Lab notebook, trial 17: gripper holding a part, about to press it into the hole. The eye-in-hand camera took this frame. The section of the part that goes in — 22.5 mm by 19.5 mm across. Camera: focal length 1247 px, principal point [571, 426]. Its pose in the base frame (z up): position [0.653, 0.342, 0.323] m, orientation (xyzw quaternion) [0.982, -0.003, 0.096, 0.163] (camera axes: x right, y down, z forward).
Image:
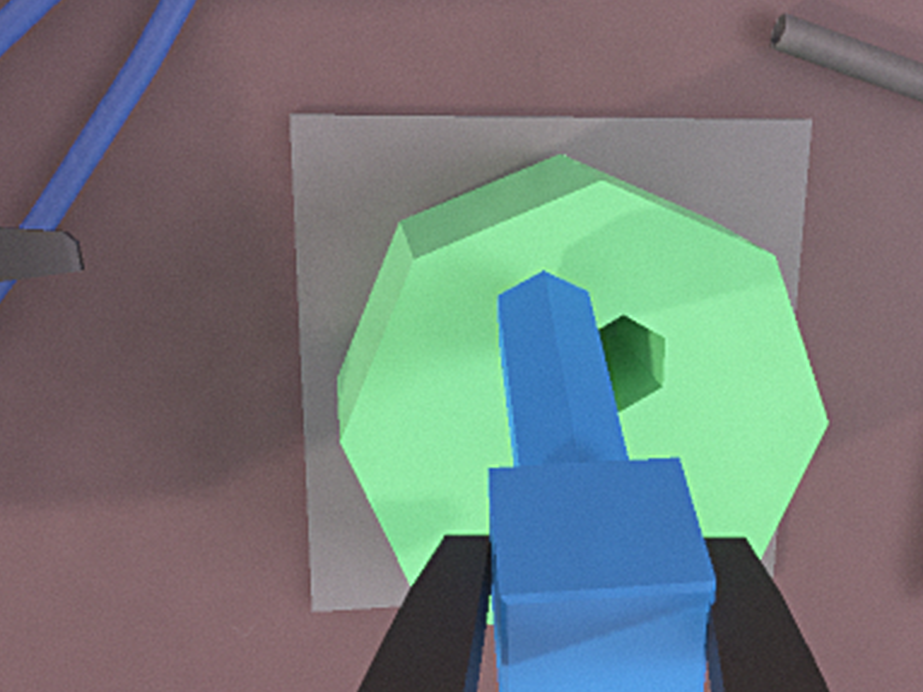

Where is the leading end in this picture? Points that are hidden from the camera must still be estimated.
[542, 314]

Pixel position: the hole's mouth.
[621, 363]

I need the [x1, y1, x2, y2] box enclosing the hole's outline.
[577, 317, 665, 409]

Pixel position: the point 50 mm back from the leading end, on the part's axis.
[568, 456]

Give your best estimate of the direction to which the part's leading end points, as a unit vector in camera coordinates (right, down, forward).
[-0.11, -0.59, 0.80]

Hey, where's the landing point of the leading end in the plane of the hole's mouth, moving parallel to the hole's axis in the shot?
[535, 303]

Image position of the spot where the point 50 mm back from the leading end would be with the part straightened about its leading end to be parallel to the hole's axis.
[589, 380]

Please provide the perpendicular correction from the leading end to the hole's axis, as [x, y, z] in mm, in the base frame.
[20.4, -14.6, 0.0]

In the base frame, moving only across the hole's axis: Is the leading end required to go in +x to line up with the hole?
Yes

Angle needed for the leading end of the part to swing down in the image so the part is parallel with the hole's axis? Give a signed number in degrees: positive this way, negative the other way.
18

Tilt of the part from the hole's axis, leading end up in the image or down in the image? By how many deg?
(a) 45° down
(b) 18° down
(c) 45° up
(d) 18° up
d

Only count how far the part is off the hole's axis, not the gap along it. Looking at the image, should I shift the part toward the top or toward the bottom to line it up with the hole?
Shift it toward the bottom of the image.

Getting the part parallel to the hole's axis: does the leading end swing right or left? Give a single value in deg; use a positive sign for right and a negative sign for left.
-4

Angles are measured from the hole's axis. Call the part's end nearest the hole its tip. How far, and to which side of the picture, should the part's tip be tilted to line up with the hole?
4° to the left

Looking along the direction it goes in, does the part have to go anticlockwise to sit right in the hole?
No

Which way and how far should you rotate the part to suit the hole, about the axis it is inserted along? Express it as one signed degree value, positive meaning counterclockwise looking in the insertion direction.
-3°

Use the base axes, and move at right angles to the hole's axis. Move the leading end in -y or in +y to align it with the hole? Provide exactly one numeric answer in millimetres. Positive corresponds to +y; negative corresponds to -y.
-14.6

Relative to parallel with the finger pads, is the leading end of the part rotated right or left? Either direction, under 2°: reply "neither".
Left

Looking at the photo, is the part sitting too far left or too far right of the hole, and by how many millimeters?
Too far left, 20.0 mm

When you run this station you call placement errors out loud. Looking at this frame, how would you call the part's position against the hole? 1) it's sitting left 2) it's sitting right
1

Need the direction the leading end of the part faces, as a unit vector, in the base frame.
[0.06, 0.31, -0.95]
